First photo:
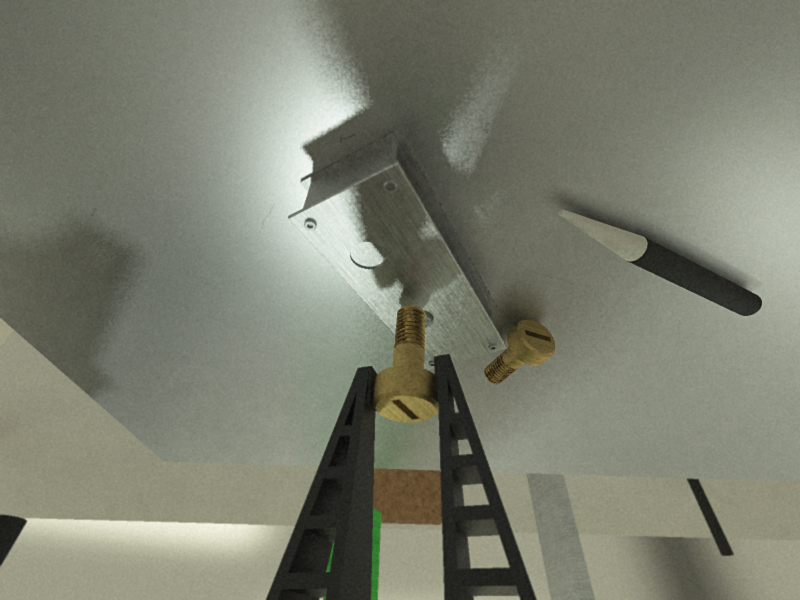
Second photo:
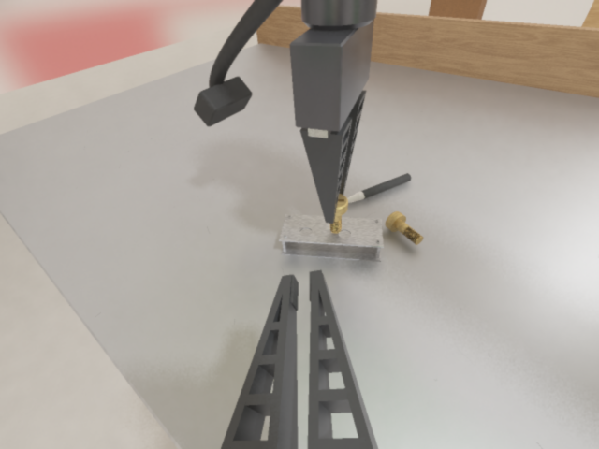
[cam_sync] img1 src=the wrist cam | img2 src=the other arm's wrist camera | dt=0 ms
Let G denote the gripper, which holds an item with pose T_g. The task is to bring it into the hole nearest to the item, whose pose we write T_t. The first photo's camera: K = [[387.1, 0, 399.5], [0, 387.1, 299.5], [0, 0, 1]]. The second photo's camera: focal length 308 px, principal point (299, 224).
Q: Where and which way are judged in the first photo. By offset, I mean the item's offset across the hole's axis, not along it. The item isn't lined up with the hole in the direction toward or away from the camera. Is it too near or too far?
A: Too near

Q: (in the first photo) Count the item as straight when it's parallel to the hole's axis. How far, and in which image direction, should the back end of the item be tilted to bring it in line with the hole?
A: 3° to the right

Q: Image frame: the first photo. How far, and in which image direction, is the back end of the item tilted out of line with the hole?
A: 3° to the left

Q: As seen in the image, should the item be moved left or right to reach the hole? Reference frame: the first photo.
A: Right

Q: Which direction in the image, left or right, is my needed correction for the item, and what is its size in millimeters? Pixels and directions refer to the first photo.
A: Right, 3.2 mm

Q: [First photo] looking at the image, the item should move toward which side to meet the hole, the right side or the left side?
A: the right side
